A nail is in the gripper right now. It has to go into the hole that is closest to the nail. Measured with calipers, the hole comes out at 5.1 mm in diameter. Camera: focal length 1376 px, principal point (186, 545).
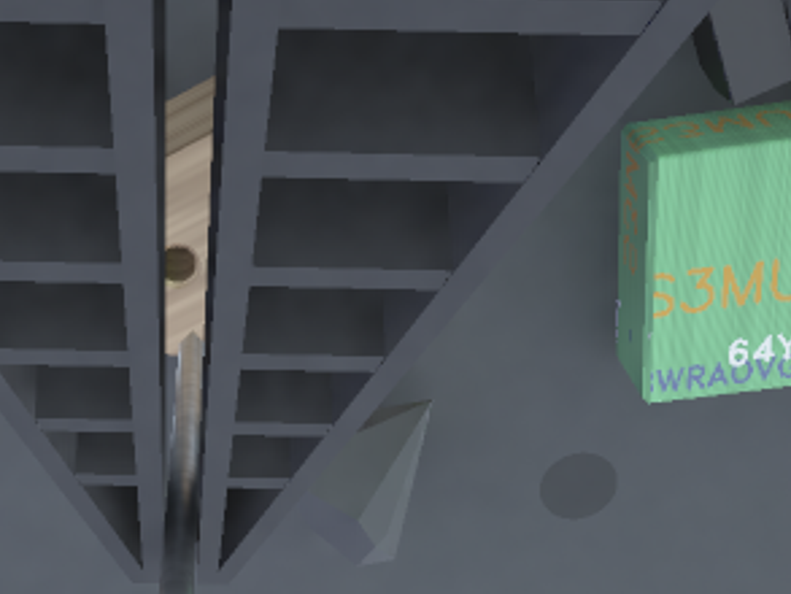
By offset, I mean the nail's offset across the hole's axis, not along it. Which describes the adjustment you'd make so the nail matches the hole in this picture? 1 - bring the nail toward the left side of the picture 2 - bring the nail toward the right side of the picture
1
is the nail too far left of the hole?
no
